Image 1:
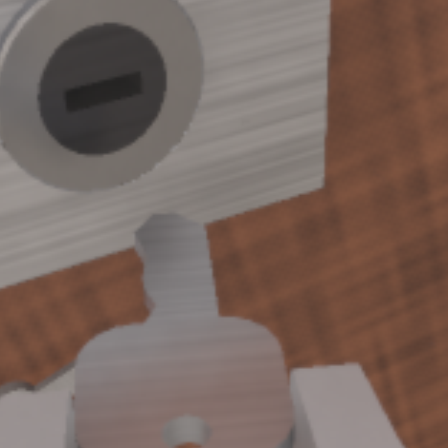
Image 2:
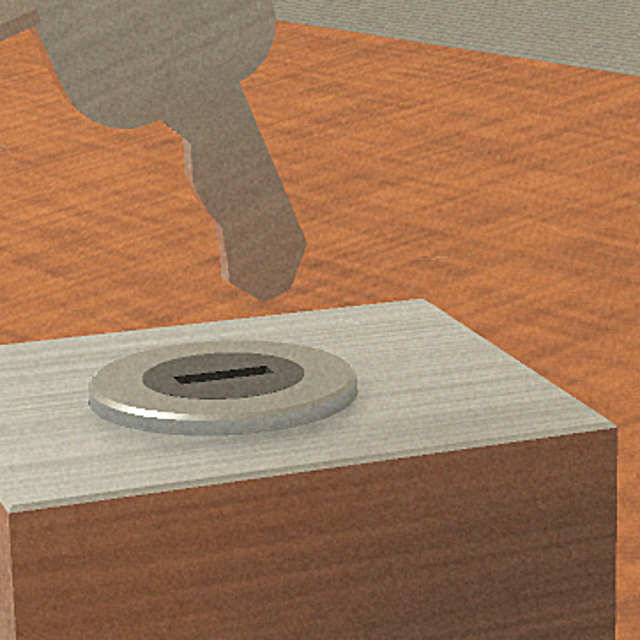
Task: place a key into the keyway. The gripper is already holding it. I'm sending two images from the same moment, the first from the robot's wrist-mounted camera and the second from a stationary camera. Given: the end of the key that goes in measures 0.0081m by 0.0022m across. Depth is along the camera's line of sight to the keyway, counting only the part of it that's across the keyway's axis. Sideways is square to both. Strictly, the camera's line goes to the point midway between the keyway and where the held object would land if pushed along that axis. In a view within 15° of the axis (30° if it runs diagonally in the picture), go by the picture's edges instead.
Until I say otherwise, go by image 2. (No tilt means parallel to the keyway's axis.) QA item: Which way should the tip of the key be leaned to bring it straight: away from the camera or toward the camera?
The tip should be leaned 7° toward the camera.
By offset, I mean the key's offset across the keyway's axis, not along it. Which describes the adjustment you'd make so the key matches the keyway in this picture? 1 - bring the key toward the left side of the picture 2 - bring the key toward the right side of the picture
1
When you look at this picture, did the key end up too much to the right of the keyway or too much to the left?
right
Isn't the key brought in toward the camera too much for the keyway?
Yes
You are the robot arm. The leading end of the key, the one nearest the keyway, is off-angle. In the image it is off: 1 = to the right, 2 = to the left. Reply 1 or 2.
1
